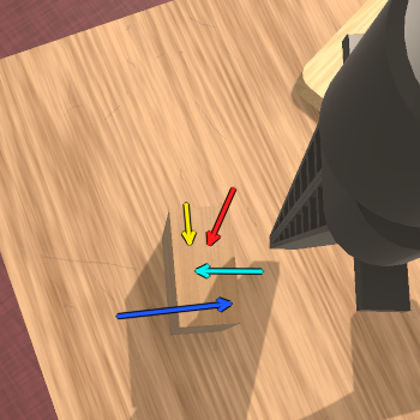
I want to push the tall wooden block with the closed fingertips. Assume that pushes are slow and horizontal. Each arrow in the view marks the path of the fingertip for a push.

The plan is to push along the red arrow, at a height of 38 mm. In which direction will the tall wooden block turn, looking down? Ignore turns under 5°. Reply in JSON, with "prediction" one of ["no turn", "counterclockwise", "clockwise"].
{"prediction": "no turn"}
